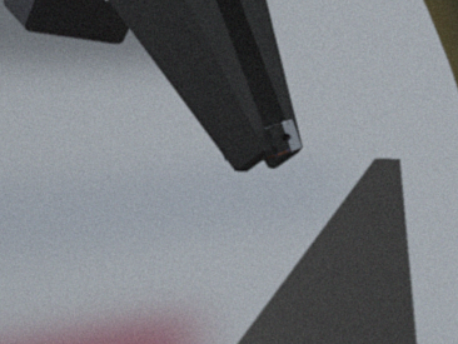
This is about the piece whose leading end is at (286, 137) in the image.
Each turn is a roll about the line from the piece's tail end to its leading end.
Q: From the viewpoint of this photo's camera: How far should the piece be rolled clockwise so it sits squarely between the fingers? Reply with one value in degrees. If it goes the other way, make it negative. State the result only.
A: +11

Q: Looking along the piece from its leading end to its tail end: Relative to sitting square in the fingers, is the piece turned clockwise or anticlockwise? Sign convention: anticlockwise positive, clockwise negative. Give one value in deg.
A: +11

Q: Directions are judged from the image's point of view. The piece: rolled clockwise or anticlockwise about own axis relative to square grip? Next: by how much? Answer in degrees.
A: anticlockwise, 11 degrees
